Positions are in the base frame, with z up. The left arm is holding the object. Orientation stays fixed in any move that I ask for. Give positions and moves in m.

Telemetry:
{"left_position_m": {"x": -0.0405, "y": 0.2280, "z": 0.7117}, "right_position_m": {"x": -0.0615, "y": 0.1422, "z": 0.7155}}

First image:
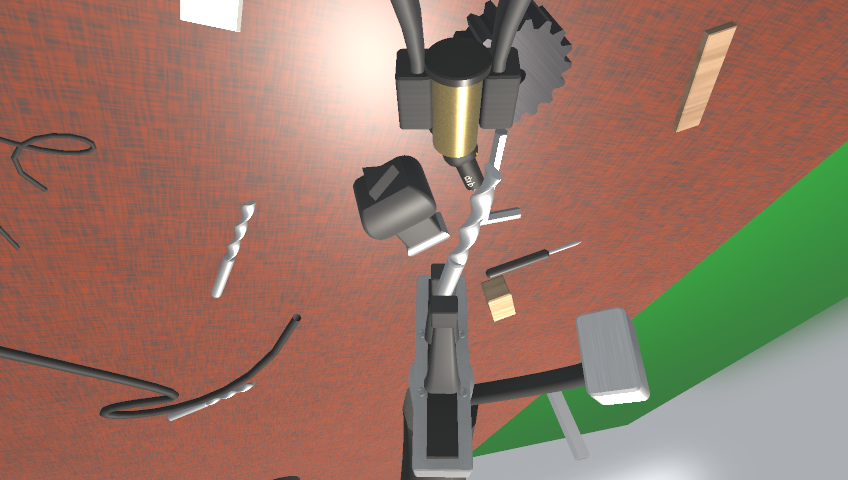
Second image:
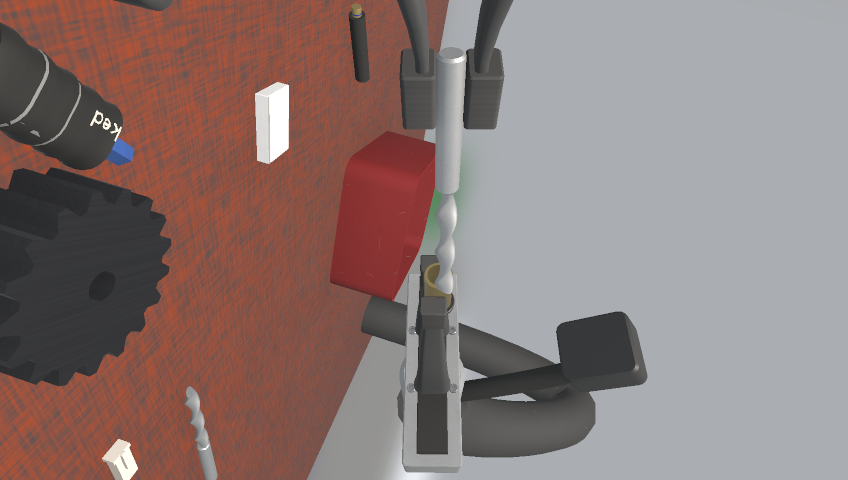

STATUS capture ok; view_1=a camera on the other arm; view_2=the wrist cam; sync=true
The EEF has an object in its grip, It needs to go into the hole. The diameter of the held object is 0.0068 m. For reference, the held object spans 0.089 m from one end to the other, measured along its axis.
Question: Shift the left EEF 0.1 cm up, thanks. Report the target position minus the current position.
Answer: {"x": 0.0000, "y": 0.0000, "z": 0.0010}
